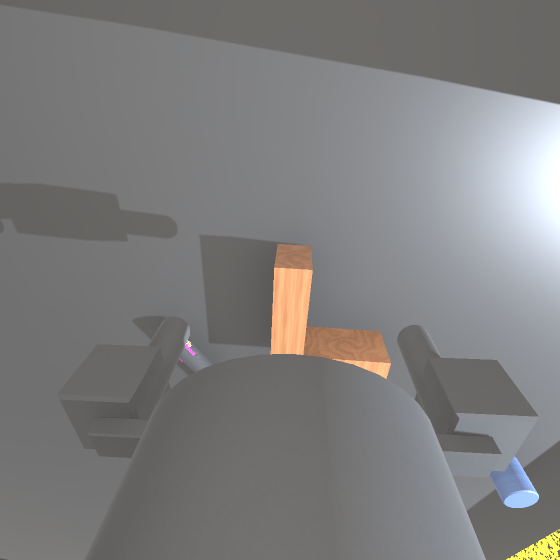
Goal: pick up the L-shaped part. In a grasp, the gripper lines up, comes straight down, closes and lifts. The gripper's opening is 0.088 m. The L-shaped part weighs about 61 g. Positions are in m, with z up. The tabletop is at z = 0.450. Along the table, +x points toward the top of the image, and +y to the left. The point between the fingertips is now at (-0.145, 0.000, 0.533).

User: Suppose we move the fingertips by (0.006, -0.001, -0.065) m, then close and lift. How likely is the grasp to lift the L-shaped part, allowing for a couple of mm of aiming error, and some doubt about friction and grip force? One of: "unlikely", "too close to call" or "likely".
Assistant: too close to call
